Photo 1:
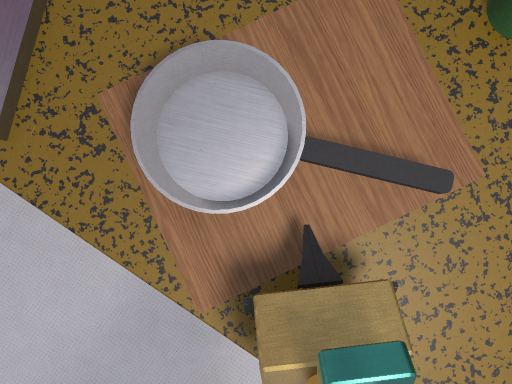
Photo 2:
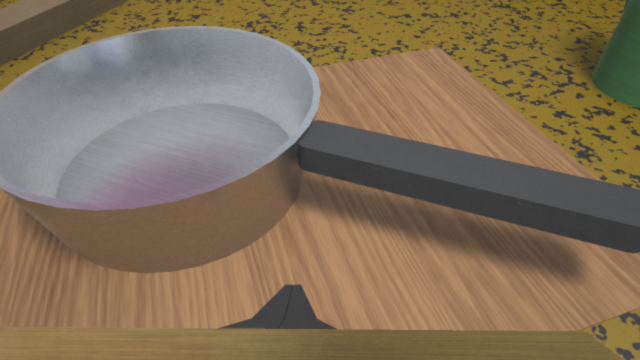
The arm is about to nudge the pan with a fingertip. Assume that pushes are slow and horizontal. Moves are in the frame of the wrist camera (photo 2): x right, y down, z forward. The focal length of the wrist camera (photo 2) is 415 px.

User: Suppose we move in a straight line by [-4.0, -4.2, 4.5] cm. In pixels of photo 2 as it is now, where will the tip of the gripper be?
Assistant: [213, 180]

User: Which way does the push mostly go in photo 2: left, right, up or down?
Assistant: up

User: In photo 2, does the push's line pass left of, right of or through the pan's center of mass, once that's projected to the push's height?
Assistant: Through it

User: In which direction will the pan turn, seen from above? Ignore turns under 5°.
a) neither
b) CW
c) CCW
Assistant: a

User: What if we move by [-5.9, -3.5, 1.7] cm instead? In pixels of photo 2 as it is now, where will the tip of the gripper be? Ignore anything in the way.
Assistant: [148, 197]

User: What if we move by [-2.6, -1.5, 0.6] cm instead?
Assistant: [225, 253]

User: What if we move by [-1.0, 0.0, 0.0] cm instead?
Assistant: [264, 297]

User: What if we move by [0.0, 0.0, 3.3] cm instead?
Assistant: [298, 275]

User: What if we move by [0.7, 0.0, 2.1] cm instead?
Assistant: [312, 282]

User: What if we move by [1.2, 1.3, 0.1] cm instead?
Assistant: [326, 331]

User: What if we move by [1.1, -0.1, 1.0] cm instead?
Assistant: [324, 287]

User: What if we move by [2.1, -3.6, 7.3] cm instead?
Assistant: [340, 192]
